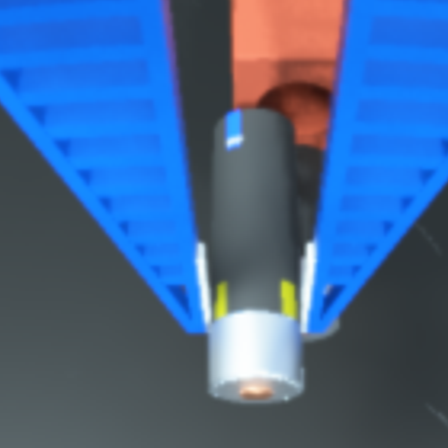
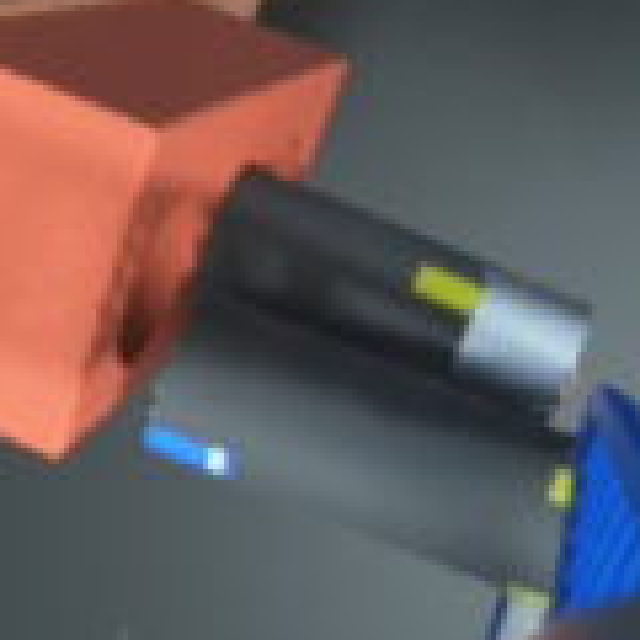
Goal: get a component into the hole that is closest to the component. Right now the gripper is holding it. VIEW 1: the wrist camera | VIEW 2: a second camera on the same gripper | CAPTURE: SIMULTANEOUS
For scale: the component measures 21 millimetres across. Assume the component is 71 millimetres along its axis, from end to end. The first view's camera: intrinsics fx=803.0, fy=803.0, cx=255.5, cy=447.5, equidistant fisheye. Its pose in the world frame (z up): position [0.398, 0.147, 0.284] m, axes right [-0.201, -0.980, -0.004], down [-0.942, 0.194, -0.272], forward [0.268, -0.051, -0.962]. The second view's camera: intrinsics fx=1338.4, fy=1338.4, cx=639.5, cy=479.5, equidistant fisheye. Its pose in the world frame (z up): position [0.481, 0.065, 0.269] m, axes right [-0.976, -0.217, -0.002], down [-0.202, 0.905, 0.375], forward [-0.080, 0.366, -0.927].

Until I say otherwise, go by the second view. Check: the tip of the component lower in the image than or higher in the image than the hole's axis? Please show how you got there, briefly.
Leading end at (178, 370), hole at (159, 281)
Gap along the axis ≈ 4.9 mm
Pushed straight in, it lands at (143, 355)
Its miss has a component of 74.6 px down in the image
Scale that way ≈ 8.36 px/mm
Offset = 74.6 / 8.36 = 8.9 mm
Answer: Lower

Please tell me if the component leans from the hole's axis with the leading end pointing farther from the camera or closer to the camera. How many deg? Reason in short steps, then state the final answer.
If it were straight, the component would be seen about 79° from end-on
It's seen about 80° from end-on
Its rear end leans 80 - 79 = 1° farther from the camera, so its leading end points closer to the camera
Answer: Closer, 1°

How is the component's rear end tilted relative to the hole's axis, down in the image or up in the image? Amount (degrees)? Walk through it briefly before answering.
Leading end at (178, 370)
50 mm back along its center line: (554, 518)
If it were straight, that would be at (552, 525)
The difference has a component of 6.6 px up in the image
At about 8.1 px/mm, that's 6.6 / 8.1 = 0.8 mm
Its rear end leans asin(0.8 / 50) = 1° that way, so its leading end points down in the image
Answer: Up, 1°

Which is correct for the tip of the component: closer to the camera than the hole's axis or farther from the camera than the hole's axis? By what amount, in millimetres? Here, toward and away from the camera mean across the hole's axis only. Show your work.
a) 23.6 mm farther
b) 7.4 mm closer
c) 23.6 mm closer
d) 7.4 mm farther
The second view: leading end at (178, 370), hole at (159, 281)
The first view: leading end at (255, 132), hole at (298, 109)
Let g be the gap along the axis, d the offset away from the second view's camera, and s the offset downward in the second view
s ≈ 8.9 mm
In the second view it looks 6.4 mm out along the axis: 0.97 g + 0.23 d - 0.01 s = 6.4
In the first view it looks -11.2 mm across the axis (right is positive): -0.43 d - 0.9 s = -11.2
Solving: g = 4.9 mm, d = 7.4 mm
Answer: d
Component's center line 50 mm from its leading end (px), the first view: (255, 307)
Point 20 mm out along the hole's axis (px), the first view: (300, 171)
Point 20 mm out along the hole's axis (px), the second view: (312, 344)
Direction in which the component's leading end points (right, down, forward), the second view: [-0.91, -0.36, -0.18]
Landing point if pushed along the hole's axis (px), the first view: (255, 117)
